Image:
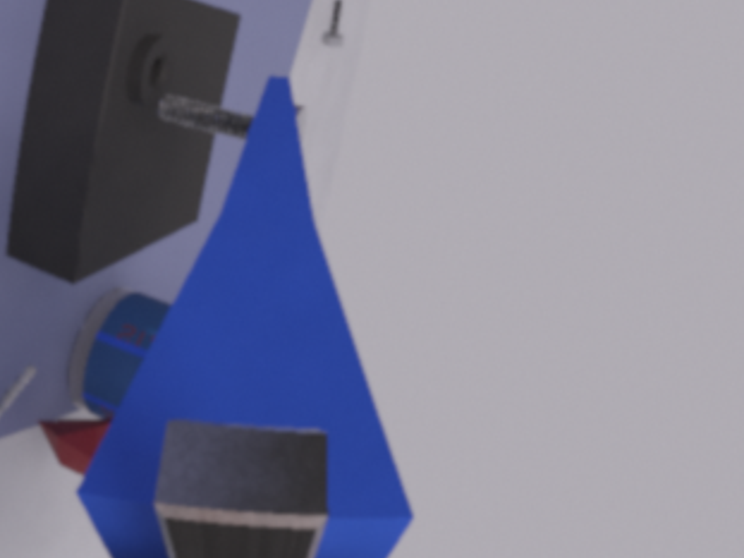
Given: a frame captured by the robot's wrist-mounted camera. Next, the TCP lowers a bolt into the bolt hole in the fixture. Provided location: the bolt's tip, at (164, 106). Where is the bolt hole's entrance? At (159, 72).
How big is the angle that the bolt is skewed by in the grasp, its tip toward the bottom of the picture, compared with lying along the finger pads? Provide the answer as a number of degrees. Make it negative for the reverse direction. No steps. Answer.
0.0
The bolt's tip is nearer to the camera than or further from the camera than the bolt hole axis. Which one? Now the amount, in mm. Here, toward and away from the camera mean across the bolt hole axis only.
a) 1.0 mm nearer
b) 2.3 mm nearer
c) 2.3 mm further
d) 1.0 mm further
b
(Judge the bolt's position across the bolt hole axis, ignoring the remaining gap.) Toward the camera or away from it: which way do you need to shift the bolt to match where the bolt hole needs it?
Away
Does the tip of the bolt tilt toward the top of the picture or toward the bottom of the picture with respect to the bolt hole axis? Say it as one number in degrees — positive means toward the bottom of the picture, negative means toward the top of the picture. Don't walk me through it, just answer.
+0.9
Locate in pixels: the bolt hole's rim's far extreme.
(165, 74)
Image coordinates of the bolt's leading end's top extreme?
(167, 94)
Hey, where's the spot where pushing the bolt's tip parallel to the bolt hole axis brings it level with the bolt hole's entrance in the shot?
(147, 102)
